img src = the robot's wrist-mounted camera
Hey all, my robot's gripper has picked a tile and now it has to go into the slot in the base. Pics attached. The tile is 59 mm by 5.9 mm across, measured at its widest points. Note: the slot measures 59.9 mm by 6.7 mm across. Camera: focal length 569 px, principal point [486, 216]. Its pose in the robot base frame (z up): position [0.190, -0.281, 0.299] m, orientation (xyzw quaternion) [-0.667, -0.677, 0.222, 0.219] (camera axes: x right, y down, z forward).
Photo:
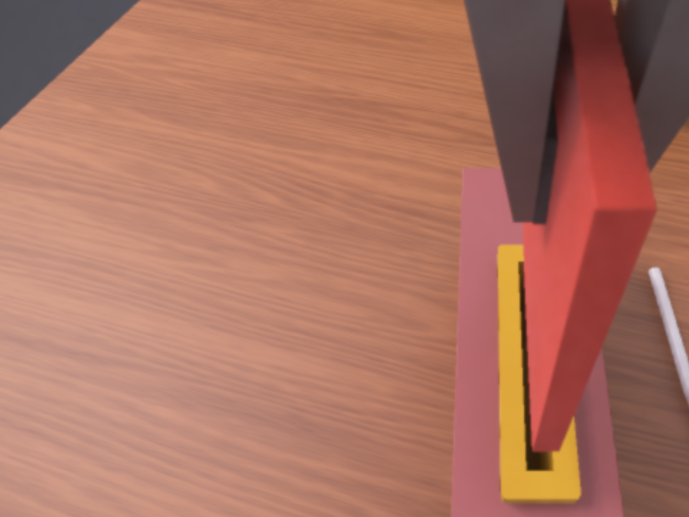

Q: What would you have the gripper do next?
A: It's lined up and straight, so slide it straight in.
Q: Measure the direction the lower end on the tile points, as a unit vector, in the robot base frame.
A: [0.00, 0.00, -1.00]
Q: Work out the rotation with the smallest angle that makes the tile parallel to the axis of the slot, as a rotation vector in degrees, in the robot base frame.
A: [0, 0, 0]
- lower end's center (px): [538, 327]
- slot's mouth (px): [533, 354]
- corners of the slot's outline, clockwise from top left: [518, 261], [540, 261], [553, 471], [526, 471]
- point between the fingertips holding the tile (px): [560, 195]
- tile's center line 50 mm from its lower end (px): [559, 206]
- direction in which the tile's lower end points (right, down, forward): [0.00, 0.59, 0.81]
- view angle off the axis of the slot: 23°
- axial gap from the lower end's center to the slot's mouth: 17.2 mm
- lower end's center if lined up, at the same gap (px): [538, 327]
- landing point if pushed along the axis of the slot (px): [533, 355]
